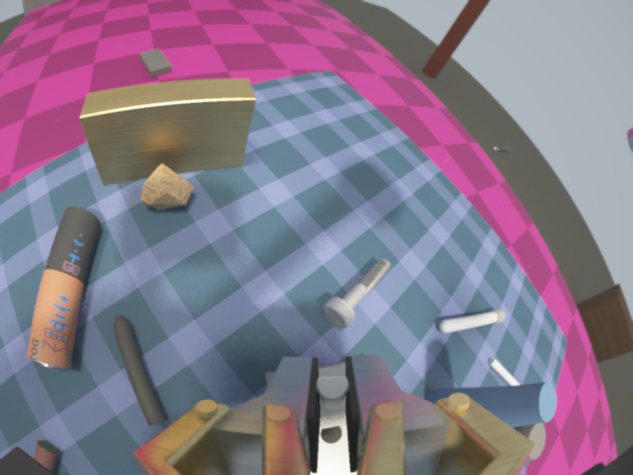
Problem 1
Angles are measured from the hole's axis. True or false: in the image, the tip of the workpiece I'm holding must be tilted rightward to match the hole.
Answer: False
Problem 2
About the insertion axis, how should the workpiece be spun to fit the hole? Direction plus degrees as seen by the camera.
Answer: CCW 9°
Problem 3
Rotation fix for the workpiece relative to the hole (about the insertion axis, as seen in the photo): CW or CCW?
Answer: CCW
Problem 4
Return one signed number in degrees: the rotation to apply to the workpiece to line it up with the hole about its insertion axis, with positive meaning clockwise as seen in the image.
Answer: -9
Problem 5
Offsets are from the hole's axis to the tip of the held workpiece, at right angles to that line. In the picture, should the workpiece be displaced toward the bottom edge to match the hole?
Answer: Yes
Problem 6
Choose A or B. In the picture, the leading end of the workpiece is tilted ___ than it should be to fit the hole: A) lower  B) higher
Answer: A
